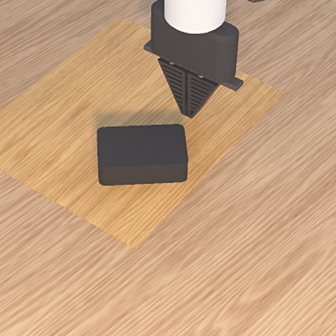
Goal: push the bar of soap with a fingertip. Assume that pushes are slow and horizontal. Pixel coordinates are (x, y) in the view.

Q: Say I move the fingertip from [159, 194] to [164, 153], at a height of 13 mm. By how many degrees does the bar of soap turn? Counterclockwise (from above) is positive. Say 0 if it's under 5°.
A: 37
